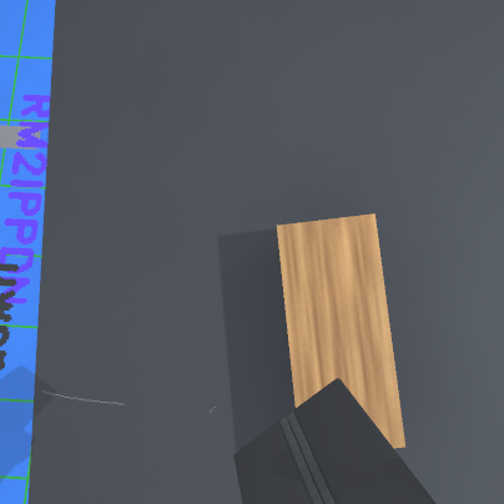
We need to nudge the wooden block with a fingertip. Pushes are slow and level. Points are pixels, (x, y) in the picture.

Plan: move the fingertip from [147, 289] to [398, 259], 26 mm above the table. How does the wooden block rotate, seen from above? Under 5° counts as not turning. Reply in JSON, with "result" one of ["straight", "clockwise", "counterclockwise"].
{"result": "clockwise"}
